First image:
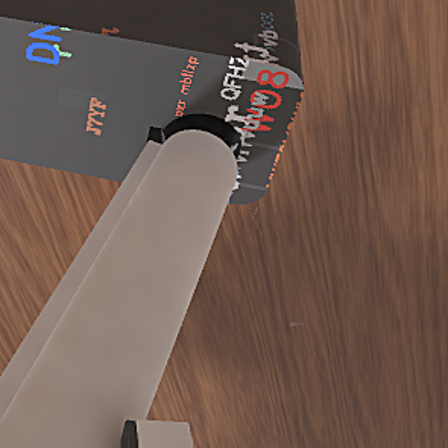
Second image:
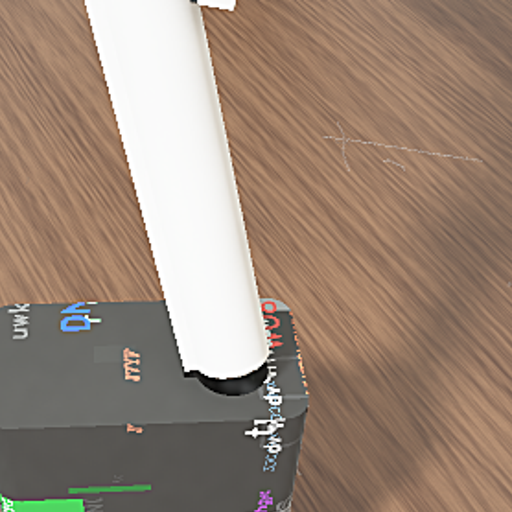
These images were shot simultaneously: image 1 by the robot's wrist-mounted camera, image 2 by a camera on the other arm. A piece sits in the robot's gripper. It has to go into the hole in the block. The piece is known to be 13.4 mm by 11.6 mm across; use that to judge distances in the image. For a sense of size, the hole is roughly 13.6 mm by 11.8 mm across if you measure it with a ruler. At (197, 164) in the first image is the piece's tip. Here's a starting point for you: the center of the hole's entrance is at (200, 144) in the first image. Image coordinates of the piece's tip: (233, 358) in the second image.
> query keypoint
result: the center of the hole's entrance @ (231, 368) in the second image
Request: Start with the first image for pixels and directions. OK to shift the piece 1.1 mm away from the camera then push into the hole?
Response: No. That move goes the wrong way. Tilt the piece's tail end 11° right and 15° away from the camera, pivoting on its leading end. Move the piece 1.1 mm toward the camera. Then push it straight in.
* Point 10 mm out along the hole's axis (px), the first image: (197, 193)
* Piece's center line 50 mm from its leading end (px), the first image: (80, 408)
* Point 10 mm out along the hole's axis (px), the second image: (235, 322)
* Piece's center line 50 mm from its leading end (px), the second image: (156, 24)
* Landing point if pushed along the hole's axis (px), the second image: (232, 373)
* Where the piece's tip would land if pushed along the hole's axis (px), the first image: (198, 149)
